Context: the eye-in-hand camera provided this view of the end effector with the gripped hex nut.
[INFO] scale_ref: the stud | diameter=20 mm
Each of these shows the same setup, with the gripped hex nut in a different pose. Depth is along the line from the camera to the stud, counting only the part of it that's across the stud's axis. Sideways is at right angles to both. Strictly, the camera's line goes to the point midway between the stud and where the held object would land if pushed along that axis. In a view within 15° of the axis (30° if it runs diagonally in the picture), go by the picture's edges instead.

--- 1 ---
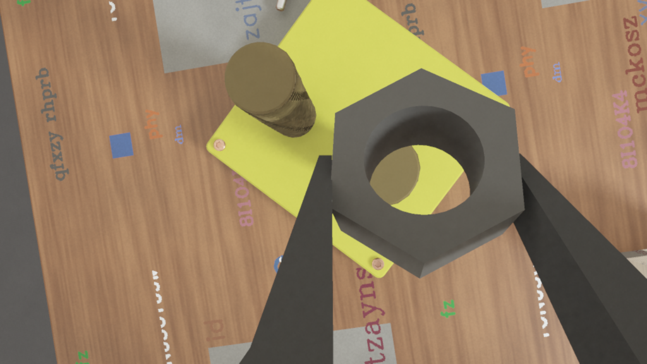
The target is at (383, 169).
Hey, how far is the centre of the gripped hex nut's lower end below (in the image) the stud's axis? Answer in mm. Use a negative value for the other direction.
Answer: 5
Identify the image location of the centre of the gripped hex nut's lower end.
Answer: (418, 189)

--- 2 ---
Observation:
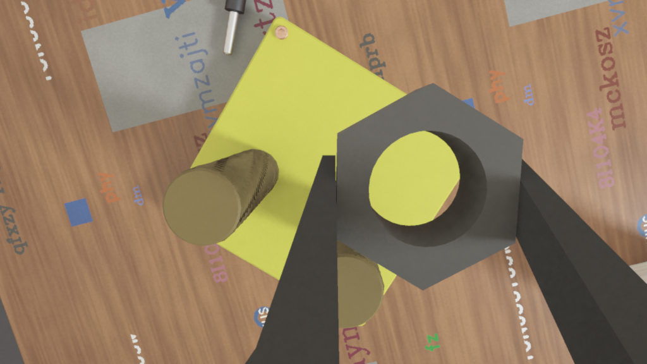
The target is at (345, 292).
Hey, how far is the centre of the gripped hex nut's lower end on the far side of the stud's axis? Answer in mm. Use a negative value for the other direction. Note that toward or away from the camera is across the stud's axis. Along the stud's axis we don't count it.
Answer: -23
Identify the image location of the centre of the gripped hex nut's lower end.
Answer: (410, 178)

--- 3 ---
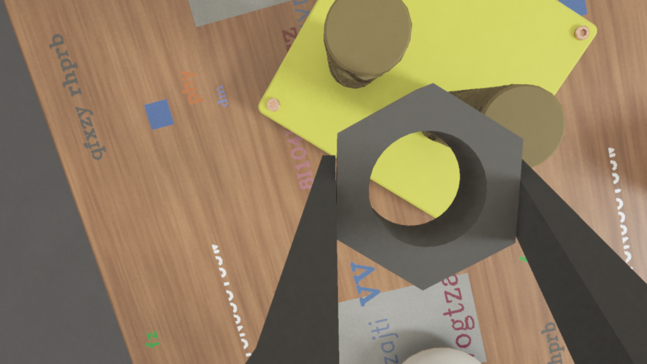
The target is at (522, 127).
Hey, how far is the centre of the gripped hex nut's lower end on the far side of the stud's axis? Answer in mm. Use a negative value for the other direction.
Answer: -21
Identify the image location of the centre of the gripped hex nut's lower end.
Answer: (410, 178)

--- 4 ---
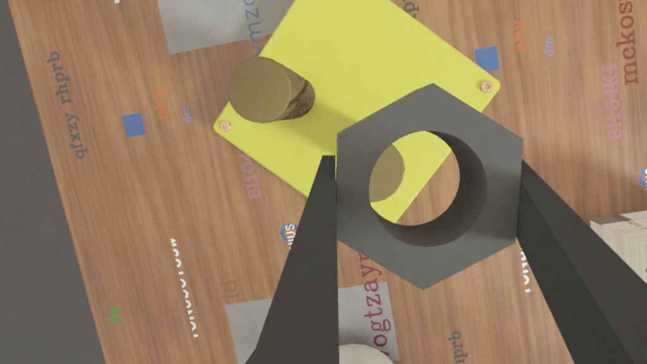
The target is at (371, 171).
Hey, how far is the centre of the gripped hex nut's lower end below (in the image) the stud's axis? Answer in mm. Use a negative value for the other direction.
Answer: -4
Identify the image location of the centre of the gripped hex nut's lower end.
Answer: (410, 178)

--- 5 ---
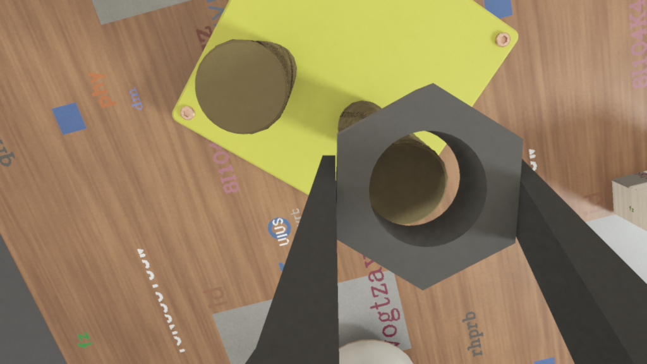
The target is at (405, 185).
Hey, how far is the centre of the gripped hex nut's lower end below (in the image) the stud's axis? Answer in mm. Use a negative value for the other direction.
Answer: -3
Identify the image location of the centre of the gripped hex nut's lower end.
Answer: (410, 178)

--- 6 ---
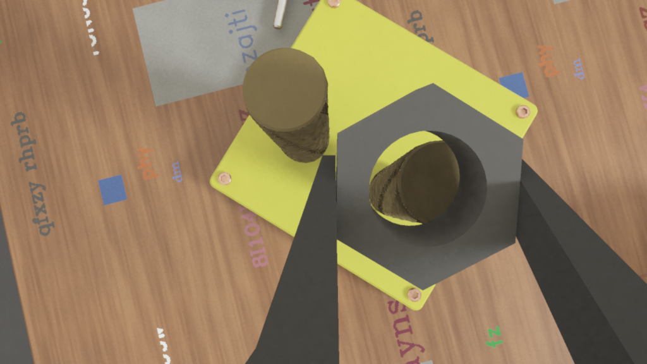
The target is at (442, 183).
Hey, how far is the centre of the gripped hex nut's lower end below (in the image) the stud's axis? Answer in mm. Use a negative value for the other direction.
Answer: -1
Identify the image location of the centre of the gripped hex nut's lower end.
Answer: (410, 178)
